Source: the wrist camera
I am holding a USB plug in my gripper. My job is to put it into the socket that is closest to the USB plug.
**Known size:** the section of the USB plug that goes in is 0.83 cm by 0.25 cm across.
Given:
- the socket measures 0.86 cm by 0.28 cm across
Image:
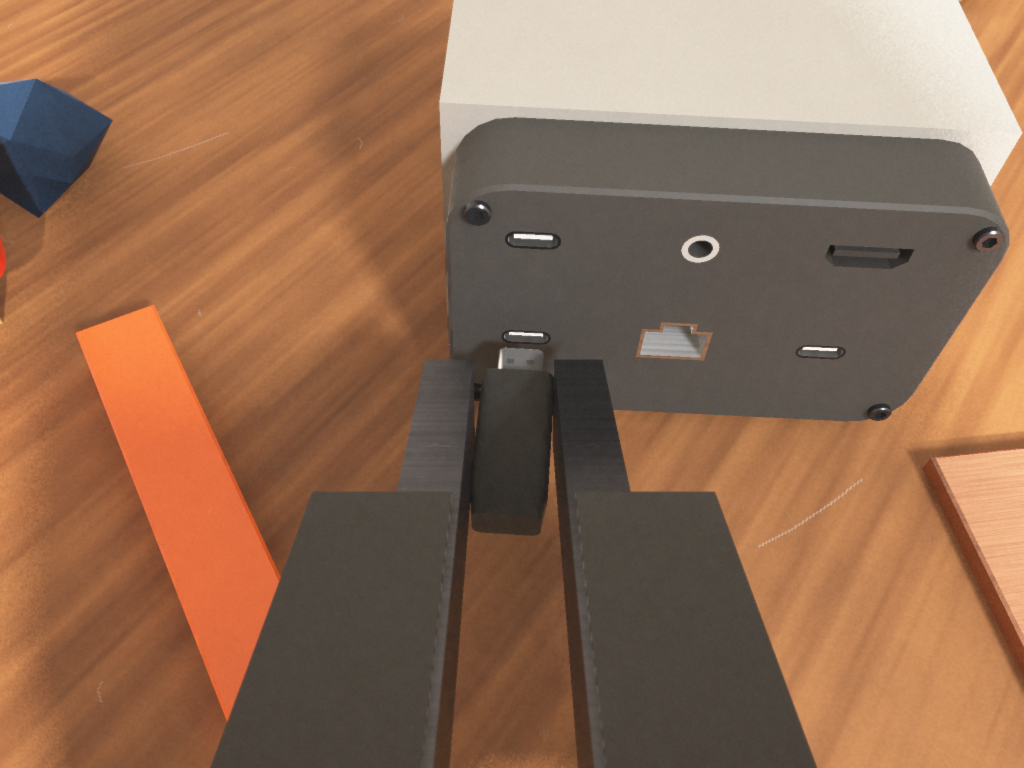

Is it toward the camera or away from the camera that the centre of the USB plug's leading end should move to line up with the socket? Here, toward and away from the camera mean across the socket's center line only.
away
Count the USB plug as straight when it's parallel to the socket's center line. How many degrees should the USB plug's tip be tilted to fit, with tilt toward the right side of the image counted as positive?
-2°
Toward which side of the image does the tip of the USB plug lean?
Right
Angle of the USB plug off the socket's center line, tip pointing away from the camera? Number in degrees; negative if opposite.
0
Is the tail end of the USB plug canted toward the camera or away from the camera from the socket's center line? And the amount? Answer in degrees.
0°
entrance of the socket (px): (526, 337)
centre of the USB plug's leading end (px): (521, 352)
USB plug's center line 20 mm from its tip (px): (513, 441)
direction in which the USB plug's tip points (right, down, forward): [0.07, -0.80, 0.60]
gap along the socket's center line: 6.8 mm
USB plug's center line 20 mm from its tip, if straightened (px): (517, 441)
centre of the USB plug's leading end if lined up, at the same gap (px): (525, 364)
